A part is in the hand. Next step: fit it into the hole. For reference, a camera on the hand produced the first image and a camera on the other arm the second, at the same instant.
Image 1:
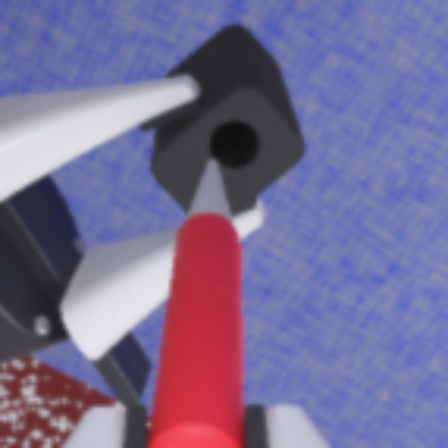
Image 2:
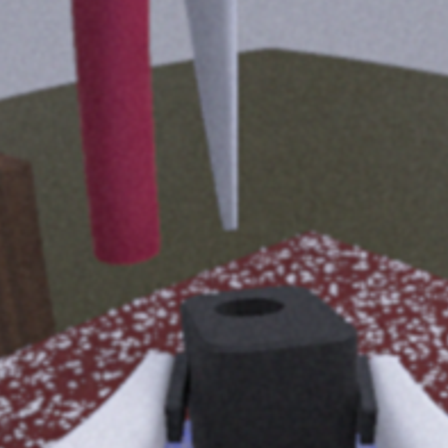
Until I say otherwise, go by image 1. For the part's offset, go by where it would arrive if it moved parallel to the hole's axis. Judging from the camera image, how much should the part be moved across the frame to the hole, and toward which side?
5.3 mm toward the right
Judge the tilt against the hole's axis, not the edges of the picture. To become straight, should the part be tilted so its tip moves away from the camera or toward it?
It should be tilted so its tip moves toward the camera.
